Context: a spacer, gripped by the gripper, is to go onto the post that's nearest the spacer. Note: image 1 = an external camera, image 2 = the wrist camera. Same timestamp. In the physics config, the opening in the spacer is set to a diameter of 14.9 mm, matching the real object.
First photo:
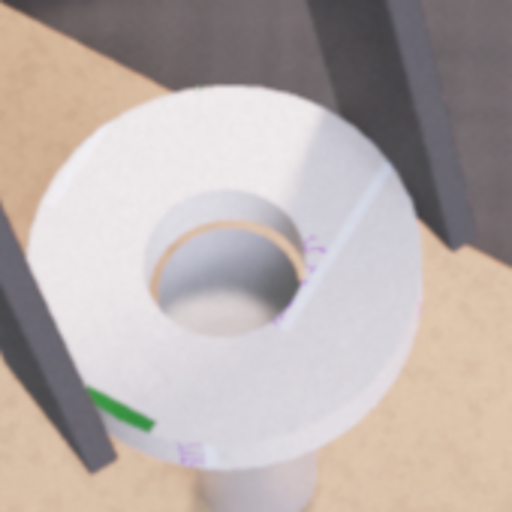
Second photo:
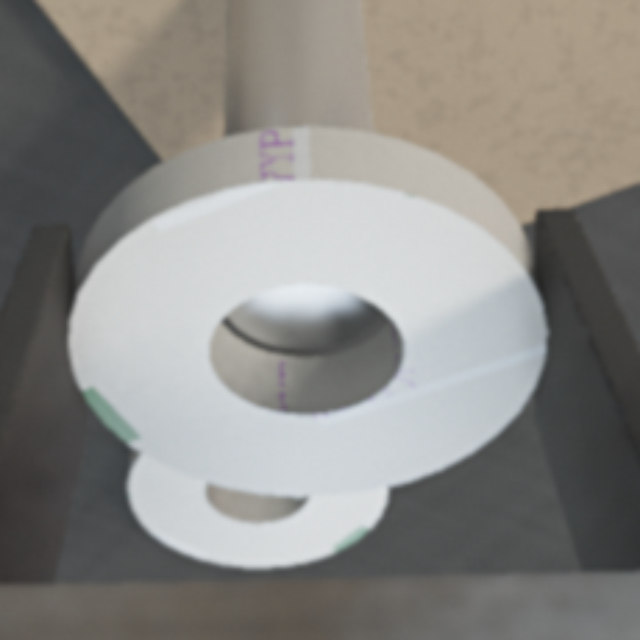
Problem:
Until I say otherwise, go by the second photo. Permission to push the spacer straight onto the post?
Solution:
Yes. It's lined up and straight, so slide it straight on.
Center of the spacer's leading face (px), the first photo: [228, 291]
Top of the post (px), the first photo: [229, 293]
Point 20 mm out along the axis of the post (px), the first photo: [213, 186]
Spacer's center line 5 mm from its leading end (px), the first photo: [224, 266]
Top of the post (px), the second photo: [304, 293]
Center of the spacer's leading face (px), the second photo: [304, 295]
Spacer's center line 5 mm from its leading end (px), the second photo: [306, 345]
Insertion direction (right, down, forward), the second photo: [0.02, -0.59, 0.81]
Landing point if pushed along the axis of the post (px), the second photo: [304, 292]
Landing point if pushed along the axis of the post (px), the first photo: [229, 292]
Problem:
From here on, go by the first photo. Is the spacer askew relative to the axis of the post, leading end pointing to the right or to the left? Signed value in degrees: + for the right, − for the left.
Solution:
0
